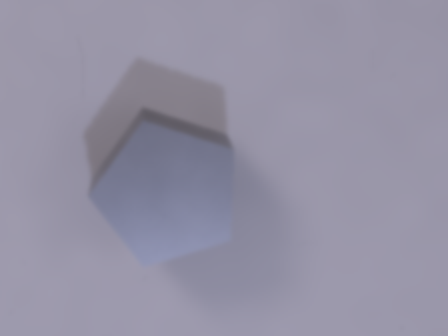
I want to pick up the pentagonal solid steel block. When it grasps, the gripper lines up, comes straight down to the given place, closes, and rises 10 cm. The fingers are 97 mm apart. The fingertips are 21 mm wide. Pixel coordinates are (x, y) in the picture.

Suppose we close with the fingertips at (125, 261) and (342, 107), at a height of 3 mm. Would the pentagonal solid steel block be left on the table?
No
